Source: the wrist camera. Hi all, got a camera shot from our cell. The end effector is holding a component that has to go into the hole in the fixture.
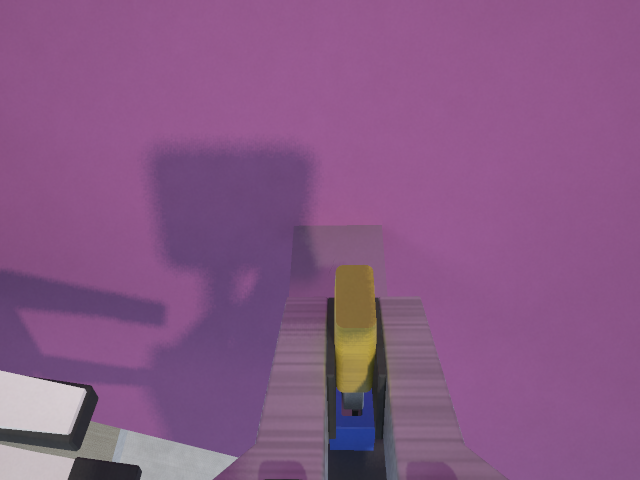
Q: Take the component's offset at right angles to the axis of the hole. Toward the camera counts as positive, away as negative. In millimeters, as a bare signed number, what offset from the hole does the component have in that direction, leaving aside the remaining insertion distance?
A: 2.1

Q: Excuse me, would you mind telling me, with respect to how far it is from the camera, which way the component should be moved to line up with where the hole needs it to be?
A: Farther from the camera

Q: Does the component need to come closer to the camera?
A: No.
